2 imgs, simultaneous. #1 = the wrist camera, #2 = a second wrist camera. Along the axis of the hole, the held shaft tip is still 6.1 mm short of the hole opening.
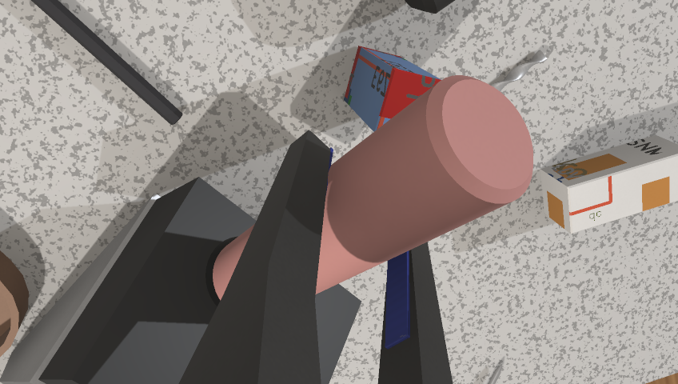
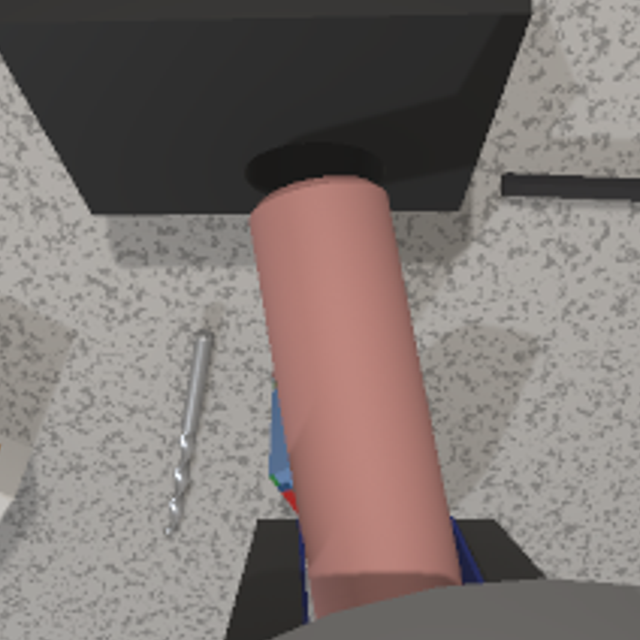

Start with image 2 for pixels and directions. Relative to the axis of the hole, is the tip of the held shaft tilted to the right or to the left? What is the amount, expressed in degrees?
Left, 9.2 degrees

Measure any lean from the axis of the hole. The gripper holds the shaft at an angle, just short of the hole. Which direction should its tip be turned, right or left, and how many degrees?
Right, 9.2 degrees

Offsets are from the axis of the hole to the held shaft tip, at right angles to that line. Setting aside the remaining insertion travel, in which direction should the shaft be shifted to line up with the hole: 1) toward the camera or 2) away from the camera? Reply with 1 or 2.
2

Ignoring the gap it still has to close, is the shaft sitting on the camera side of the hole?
Yes

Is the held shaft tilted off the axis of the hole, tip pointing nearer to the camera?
Yes
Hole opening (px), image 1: (243, 277)
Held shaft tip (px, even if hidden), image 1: (249, 279)
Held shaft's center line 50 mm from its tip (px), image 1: (328, 231)
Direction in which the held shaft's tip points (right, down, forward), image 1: [-0.51, 0.35, 0.78]
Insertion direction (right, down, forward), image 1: [-0.62, 0.22, 0.76]
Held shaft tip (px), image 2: (316, 200)
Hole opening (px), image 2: (315, 174)
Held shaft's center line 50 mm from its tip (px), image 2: (364, 465)
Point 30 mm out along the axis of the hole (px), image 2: (316, 326)
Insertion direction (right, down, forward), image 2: [0.00, -0.97, 0.22]
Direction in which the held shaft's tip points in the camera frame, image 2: [-0.16, -0.97, 0.17]
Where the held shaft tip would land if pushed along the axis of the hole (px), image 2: (316, 169)
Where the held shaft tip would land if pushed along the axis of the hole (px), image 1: (240, 281)
